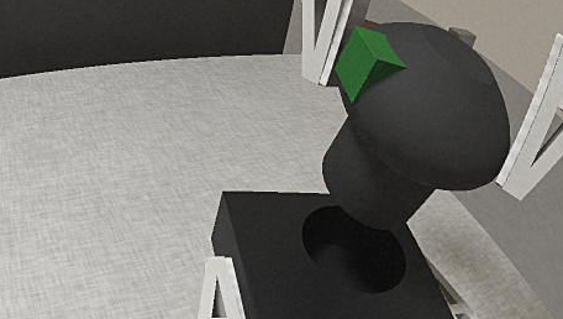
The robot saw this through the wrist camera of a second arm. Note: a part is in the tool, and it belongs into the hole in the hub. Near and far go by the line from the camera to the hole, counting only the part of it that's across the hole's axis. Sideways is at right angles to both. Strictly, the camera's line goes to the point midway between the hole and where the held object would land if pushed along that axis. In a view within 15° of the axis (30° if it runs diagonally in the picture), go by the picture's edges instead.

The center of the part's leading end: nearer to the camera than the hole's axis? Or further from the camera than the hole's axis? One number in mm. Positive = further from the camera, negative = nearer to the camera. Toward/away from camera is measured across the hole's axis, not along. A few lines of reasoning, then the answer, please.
Leading end at (366, 187), hole at (355, 246)
Gap along the axis ≈ 12.4 mm
Pushed straight in, it lands at (347, 227)
Its miss has a component of 11.8 px further from the camera
Scale that way ≈ 2.71 px/mm
Offset = 11.8 / 2.71 = 4.4 mm
Answer: 4.4

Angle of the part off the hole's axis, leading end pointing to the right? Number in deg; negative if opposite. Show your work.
Leading end at (366, 187)
30 mm back along its center line: (439, 84)
If it were straight, that would be at (415, 66)
The difference has a component of 28.2 px to the right
At about 5.32 px/mm, that's 28.2 / 5.32 = 5.3 mm
Its back end leans asin(5.3 / 30) = 10° that way, so its leading end points to the left
Answer: -10

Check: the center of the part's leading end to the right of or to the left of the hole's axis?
Left

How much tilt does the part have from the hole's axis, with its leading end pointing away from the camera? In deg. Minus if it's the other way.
4
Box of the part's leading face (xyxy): [322, 149, 406, 230]
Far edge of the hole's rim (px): (370, 215)
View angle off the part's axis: 54 deg
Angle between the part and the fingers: 22 deg
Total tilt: 11 deg
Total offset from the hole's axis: 5.8 mm
